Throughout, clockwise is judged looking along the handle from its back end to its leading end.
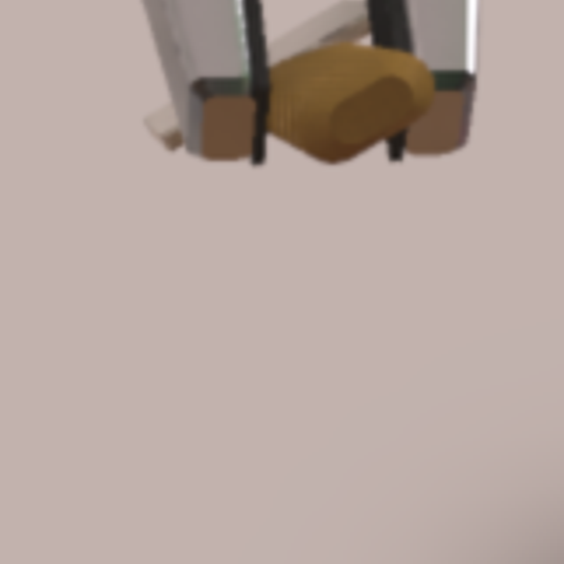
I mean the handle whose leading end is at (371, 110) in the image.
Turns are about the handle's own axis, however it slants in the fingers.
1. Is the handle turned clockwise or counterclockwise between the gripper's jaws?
clockwise
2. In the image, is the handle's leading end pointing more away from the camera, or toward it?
toward
